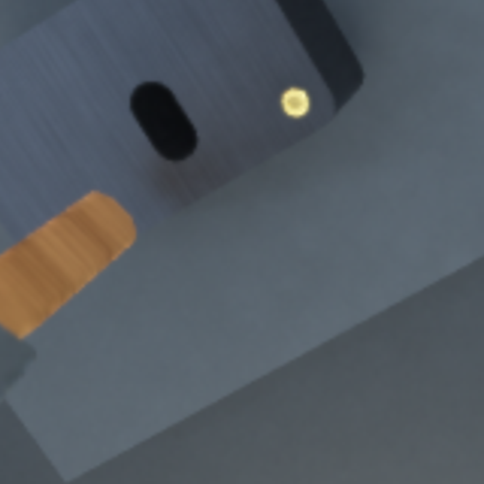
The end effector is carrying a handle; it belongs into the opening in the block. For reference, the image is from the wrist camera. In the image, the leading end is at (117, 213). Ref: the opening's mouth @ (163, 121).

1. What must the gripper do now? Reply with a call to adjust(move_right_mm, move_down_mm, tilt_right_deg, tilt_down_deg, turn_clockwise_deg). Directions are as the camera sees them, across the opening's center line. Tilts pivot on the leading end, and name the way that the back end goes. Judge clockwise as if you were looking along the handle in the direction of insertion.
adjust(5.5, -12.4, 0, 0, 11)

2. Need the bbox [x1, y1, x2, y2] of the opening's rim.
[129, 81, 197, 161]

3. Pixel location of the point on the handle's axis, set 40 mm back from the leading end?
(27, 283)

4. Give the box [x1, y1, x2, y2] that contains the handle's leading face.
[102, 197, 133, 228]

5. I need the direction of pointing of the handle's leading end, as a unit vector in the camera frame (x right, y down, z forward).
[0.04, -0.35, 0.94]

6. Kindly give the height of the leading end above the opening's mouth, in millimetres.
10.5 mm

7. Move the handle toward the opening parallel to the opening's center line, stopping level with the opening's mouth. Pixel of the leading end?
(136, 198)

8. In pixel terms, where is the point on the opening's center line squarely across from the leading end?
(145, 133)
